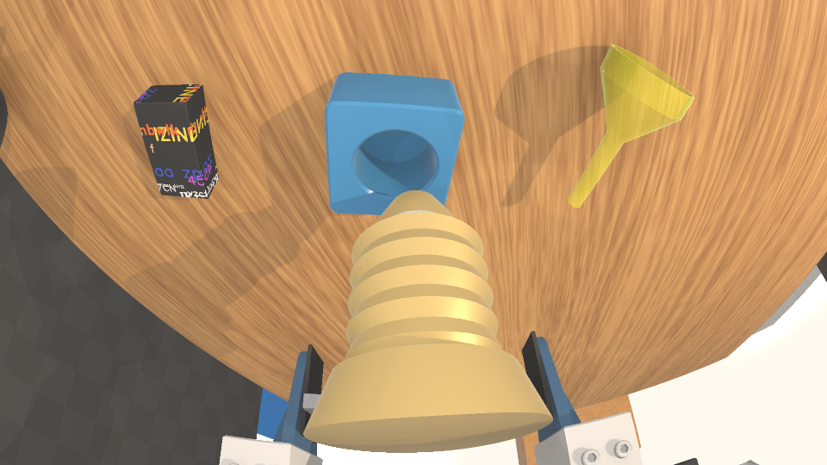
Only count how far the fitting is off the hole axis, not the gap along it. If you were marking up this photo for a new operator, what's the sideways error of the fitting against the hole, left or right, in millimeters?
Right, 6.4 mm
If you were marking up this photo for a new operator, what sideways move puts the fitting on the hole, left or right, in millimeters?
Left, 6.4 mm
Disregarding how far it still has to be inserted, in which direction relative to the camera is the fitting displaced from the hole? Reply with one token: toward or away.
away
